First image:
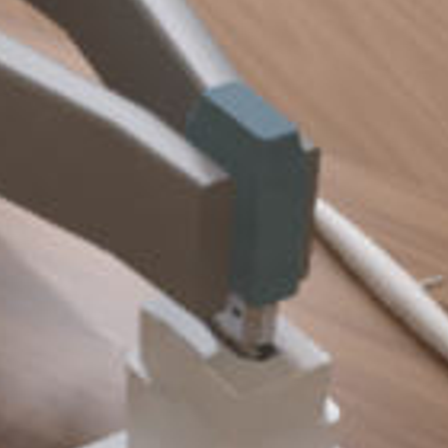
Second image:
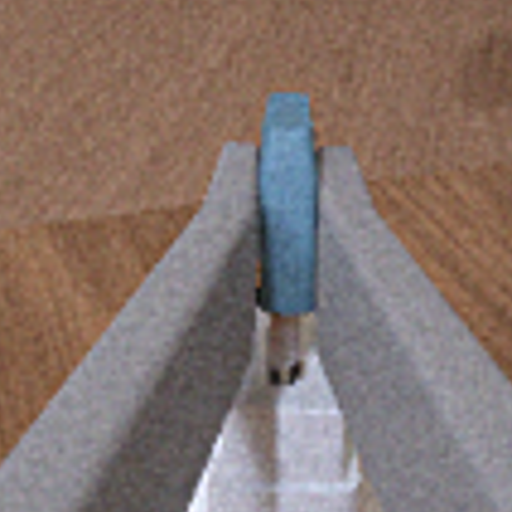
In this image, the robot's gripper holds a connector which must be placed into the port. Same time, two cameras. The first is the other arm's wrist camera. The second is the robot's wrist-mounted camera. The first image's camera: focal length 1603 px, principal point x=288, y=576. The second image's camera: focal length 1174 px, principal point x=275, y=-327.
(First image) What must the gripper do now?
It's lined up and straight, so slide it straight in.
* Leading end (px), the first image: x=234, y=320
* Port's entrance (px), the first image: x=234, y=331
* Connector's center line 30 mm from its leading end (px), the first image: x=248, y=138
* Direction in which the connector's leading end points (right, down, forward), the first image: [-0.08, 0.70, 0.71]
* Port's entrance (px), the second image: x=284, y=353
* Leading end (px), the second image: x=285, y=342
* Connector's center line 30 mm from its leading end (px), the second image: x=288, y=139
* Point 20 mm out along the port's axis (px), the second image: x=288, y=219
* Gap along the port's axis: 0.0019 m
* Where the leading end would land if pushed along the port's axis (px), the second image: x=284, y=354
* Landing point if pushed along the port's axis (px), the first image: x=233, y=330
